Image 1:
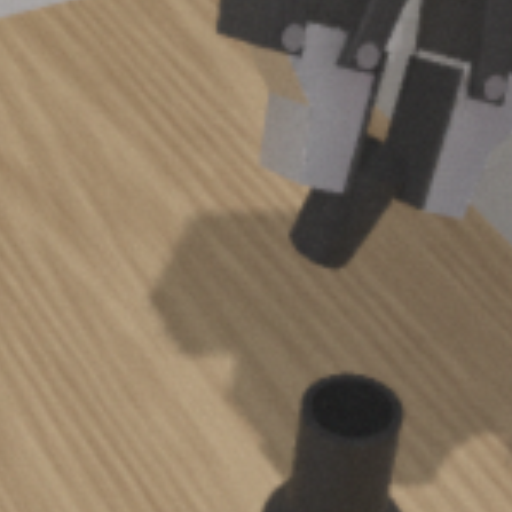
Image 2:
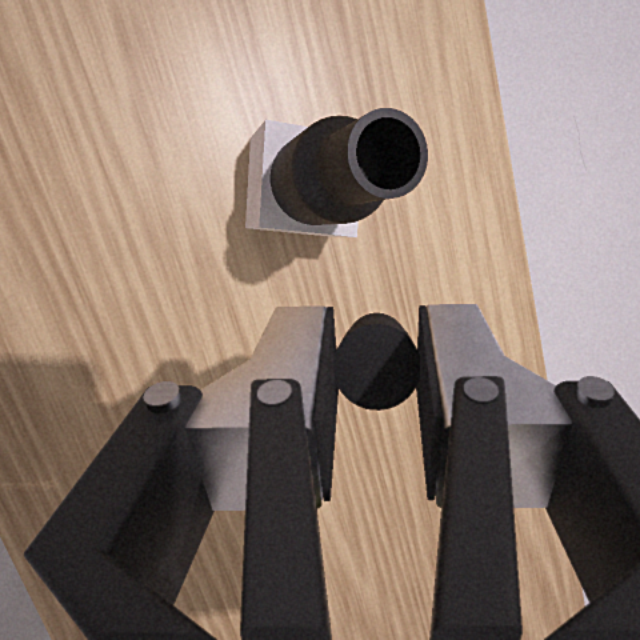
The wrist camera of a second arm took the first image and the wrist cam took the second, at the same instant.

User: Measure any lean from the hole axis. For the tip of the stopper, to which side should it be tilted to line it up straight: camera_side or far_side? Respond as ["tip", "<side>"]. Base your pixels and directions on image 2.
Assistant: ["tip", "camera_side"]
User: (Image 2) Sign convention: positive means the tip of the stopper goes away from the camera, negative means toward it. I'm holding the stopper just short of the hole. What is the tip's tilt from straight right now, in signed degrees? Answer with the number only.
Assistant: 21.3
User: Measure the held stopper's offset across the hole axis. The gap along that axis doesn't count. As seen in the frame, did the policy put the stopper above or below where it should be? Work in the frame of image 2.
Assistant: Below
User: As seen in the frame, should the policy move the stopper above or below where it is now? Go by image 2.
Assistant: Above
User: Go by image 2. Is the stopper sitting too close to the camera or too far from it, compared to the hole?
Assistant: Too close
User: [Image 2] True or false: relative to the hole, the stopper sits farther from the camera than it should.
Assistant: False
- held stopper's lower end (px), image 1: x=319, y=246
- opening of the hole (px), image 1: x=351, y=409
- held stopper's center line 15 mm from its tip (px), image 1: x=354, y=187
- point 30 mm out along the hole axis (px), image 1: x=372, y=283
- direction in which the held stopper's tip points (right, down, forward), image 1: [-0.37, 0.68, 0.63]
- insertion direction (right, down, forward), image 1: [-0.02, 0.70, 0.72]
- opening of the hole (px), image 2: x=389, y=153
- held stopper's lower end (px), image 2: x=376, y=342
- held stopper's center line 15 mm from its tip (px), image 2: x=376, y=358
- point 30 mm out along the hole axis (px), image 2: x=461, y=127
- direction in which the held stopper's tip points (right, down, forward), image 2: [0.01, -0.15, 0.99]
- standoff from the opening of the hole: 5 mm
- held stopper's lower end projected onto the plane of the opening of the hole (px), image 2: x=369, y=338
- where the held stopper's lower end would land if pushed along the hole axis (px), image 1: x=316, y=264
